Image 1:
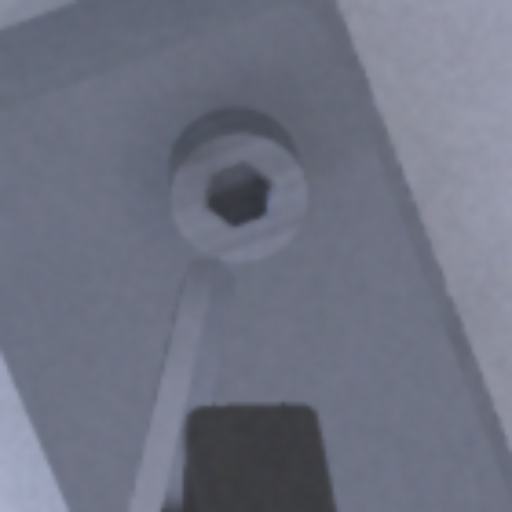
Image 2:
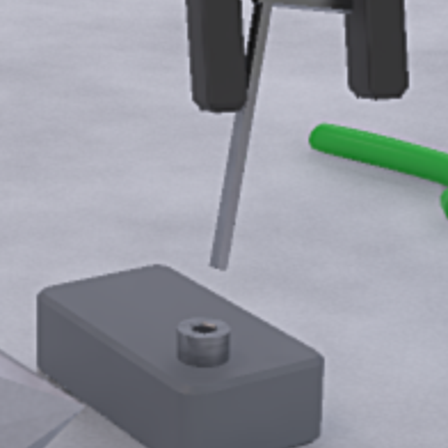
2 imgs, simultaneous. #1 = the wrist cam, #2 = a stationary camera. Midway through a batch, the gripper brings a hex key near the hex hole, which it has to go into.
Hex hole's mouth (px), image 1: [239, 198]
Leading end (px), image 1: [209, 279]
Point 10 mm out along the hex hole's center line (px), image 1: [251, 263]
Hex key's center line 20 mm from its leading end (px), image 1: [168, 457]
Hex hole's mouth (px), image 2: [203, 327]
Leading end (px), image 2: [218, 267]
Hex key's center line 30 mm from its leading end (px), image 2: [252, 70]
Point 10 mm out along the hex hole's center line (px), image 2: [205, 265]
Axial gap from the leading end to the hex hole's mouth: 0.91 cm
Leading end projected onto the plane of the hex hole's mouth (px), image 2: [216, 323]
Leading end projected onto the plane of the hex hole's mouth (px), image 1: [200, 219]
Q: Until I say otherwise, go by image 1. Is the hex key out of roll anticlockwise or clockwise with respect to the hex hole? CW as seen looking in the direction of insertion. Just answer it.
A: Clockwise
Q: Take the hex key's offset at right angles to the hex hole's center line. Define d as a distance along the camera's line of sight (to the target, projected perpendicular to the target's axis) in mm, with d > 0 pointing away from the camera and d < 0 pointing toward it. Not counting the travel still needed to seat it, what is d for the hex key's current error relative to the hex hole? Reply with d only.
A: 0.9
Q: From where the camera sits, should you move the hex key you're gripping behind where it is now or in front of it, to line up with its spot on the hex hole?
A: In front
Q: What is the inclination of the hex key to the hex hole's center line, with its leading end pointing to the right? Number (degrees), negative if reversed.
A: 9
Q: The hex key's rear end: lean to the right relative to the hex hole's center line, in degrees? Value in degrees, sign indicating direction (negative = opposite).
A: -9
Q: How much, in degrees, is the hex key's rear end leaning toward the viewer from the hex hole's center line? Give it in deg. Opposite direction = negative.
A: -2
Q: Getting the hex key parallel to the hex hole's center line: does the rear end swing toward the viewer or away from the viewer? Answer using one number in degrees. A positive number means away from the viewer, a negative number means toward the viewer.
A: -2
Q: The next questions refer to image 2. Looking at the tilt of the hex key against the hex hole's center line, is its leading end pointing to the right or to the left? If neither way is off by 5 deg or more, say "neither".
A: Left
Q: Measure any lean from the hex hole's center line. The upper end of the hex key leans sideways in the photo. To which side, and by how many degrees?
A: Right, 8°
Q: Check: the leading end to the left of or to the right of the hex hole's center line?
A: Right
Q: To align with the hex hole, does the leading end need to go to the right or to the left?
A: Left
